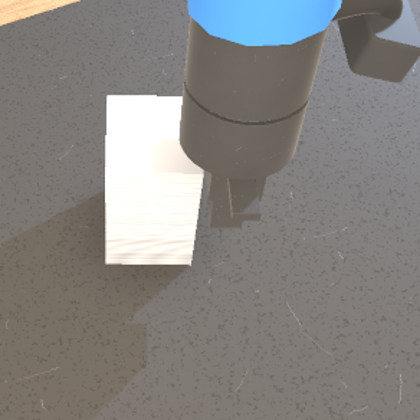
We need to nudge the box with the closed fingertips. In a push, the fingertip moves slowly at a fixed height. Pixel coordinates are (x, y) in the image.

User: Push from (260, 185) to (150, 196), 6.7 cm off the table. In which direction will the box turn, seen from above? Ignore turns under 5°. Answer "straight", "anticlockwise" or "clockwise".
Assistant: clockwise

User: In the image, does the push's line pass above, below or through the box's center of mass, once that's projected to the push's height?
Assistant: Below it

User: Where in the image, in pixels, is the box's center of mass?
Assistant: (150, 182)

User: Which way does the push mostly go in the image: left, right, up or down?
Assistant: left
